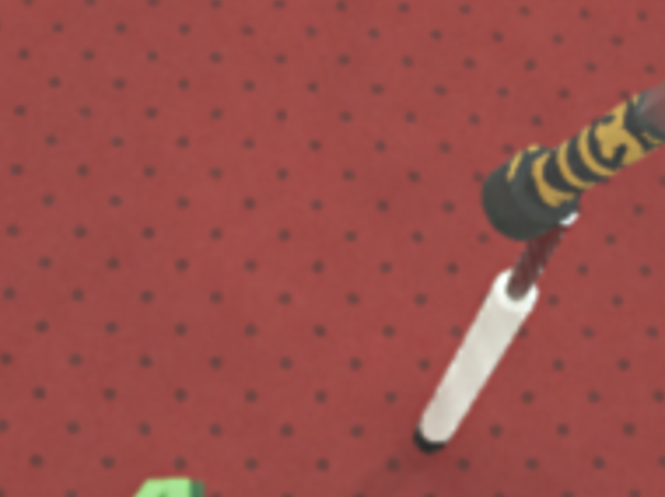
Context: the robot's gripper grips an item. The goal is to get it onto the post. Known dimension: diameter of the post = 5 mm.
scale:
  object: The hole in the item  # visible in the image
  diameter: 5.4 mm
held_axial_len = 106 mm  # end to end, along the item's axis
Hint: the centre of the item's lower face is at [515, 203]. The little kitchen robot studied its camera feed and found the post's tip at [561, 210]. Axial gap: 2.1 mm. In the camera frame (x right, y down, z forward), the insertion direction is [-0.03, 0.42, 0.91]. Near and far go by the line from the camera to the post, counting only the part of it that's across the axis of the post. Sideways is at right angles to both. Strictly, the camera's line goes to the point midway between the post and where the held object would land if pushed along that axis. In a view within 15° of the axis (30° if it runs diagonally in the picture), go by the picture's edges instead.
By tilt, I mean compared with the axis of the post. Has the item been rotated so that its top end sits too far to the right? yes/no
yes

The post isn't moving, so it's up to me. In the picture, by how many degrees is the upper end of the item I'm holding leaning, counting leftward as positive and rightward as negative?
-17°

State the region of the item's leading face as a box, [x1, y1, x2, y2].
[480, 165, 549, 241]

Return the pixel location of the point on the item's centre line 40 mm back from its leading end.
[647, 121]

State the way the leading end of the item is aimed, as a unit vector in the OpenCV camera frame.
[-0.31, 0.30, 0.90]

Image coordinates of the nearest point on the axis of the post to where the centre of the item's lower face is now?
[564, 205]

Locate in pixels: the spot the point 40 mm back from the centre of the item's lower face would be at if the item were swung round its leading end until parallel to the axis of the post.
[572, 87]

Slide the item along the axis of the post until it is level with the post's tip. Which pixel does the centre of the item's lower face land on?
[512, 208]
